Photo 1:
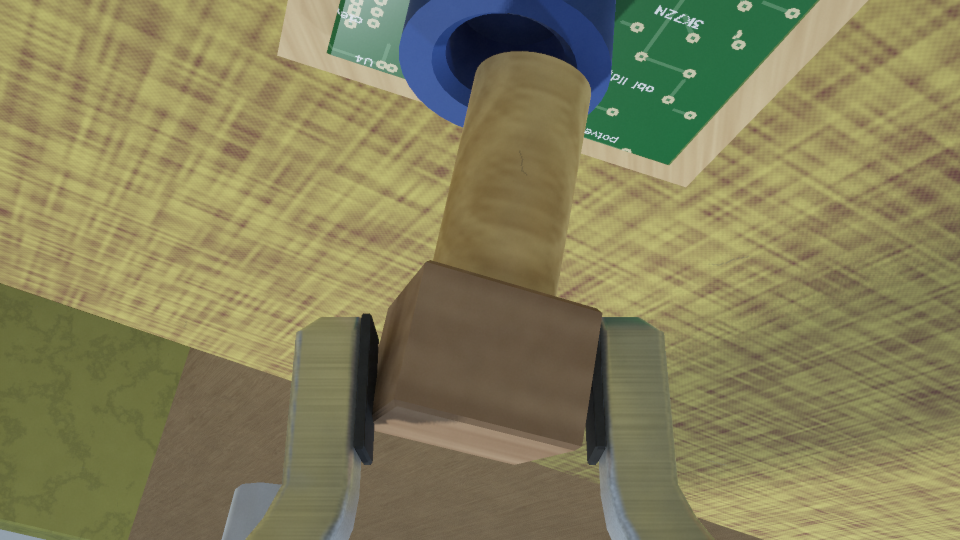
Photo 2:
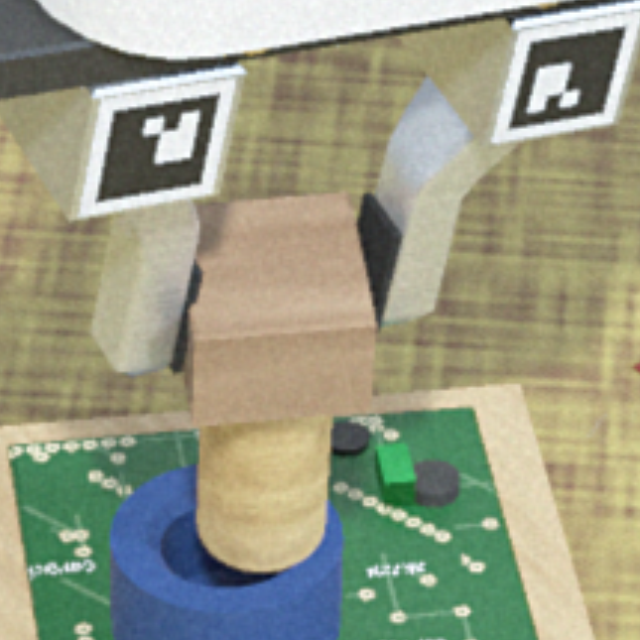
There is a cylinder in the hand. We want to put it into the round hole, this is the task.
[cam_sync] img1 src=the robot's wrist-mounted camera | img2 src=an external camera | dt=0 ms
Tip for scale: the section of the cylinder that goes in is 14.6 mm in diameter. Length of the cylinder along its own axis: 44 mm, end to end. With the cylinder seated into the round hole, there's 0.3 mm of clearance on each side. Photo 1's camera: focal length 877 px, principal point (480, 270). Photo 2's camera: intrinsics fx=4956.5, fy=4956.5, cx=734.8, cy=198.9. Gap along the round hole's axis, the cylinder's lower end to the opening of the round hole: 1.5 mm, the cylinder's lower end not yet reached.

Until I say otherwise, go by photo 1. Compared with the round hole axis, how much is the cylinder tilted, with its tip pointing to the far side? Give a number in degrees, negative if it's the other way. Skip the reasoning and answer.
-10
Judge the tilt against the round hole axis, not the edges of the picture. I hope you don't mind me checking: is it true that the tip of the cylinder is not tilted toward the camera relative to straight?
No
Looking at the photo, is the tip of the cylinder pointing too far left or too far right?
It's pointing too far right.
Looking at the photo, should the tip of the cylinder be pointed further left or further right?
It should be pointed further left.
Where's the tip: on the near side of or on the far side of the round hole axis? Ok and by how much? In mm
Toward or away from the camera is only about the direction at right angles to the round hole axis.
0.9 mm to the far side
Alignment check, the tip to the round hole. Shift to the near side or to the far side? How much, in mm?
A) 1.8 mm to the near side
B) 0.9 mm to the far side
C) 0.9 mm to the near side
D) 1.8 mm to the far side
C
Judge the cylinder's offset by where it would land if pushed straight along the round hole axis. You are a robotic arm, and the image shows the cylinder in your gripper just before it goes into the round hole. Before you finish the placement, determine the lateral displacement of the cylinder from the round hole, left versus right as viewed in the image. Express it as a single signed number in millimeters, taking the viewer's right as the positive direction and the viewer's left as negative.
+3.8 mm
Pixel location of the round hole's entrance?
(504, 68)
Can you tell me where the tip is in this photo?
(532, 86)
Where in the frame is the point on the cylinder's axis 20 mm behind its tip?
(503, 232)
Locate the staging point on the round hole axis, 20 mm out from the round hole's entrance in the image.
(484, 199)
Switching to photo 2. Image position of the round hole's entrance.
(226, 535)
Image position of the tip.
(261, 521)
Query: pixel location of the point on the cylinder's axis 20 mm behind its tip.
(266, 408)
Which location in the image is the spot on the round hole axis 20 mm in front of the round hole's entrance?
(228, 399)
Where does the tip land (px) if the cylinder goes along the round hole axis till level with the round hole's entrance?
(260, 531)
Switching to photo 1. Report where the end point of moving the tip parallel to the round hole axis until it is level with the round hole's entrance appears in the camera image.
(533, 77)
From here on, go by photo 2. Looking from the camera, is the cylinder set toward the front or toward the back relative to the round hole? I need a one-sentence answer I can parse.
It is set toward the back.
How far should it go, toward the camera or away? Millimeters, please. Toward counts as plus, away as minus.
+0.8 mm
